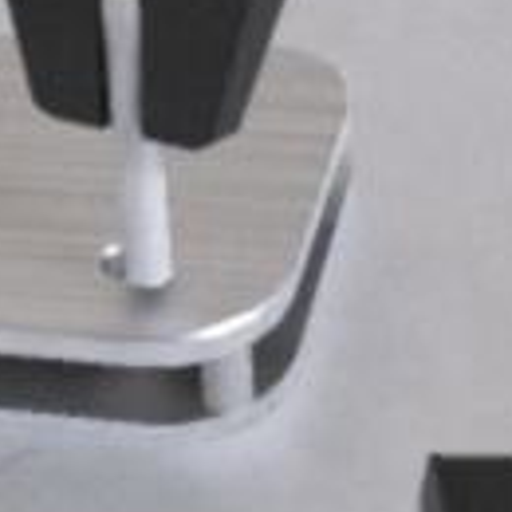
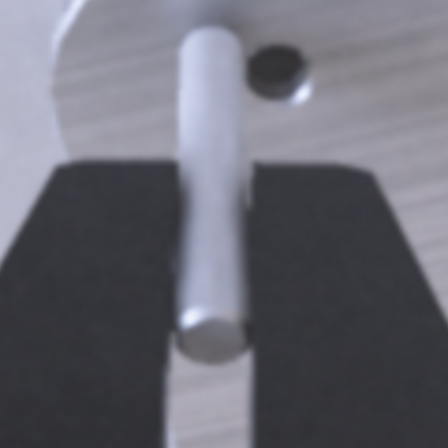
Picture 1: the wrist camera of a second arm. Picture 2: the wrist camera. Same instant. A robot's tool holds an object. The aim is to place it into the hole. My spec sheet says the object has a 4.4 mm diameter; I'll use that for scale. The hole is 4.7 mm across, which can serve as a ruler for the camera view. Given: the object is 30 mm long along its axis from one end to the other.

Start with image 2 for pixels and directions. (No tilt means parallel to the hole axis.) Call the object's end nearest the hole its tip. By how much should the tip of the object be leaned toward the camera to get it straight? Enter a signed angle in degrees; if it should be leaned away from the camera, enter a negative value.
-5°

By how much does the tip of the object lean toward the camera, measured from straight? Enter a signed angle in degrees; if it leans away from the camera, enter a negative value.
5°

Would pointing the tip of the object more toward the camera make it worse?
Yes

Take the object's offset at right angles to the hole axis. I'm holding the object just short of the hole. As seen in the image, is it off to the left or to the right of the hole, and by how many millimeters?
To the left, 4.6 mm

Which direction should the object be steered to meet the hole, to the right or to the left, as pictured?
It should be steered to the right.

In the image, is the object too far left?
Yes

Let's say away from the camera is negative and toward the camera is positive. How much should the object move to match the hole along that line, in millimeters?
-2.6 mm

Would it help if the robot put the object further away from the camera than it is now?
Yes

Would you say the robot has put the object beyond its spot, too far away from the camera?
No
